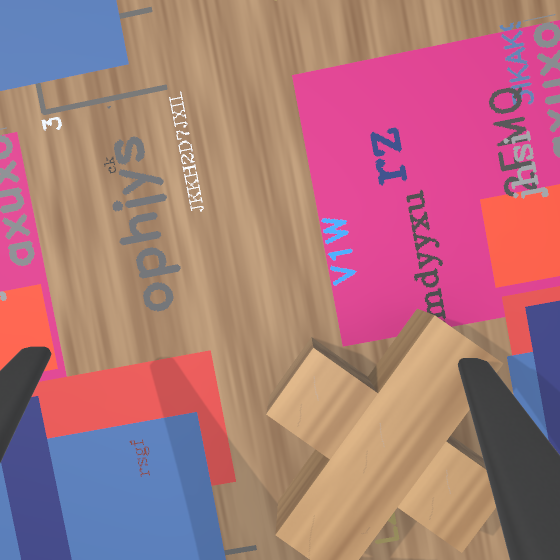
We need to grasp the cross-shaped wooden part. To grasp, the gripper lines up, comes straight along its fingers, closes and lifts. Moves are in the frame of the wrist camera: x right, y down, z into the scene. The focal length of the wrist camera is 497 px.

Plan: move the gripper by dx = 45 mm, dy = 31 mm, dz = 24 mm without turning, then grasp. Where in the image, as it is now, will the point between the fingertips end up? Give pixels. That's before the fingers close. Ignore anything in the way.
[402, 446]

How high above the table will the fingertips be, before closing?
7 mm

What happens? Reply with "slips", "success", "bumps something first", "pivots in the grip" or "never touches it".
success

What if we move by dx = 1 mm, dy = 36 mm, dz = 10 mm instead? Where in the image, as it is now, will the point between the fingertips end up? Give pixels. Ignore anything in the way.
[258, 479]

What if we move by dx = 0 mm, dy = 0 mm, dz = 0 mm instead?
[251, 355]
